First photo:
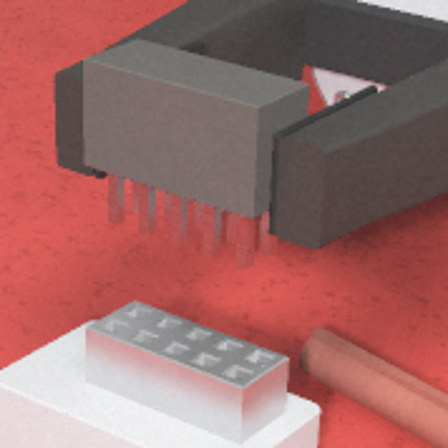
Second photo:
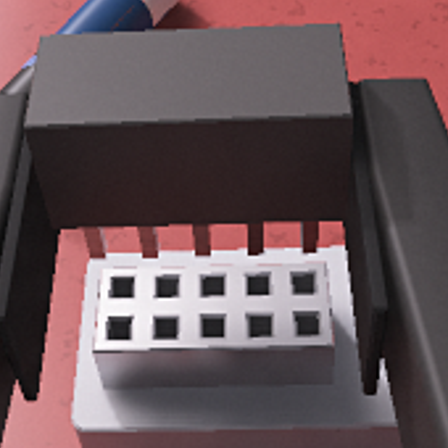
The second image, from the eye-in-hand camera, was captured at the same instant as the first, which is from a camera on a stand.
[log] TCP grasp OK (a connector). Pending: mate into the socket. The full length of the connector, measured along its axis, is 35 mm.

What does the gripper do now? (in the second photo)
It's lined up and straight, so guide it straight in.

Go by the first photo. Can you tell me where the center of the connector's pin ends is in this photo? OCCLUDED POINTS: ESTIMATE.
(190, 237)

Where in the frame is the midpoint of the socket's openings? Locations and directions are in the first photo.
(186, 341)

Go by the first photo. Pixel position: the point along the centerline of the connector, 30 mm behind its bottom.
(194, 93)

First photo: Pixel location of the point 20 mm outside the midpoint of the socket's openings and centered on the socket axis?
(188, 254)

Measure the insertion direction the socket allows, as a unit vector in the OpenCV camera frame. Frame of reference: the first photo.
[-0.04, 0.87, 0.50]

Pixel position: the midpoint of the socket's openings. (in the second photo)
(212, 305)

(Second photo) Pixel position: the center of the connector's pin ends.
(203, 228)

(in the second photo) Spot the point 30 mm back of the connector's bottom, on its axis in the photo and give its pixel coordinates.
(190, 96)

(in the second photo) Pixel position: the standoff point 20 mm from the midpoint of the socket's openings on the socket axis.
(205, 238)

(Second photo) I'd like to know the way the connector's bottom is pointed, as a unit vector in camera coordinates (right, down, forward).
[0.07, 0.70, 0.71]

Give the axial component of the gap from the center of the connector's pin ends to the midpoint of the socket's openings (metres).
0.0236 m

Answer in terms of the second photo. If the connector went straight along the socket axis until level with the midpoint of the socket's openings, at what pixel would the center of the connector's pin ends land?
(211, 307)

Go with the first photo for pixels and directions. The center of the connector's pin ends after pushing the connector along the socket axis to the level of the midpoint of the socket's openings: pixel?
(188, 340)

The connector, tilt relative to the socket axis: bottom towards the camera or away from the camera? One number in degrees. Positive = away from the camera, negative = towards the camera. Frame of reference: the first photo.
0
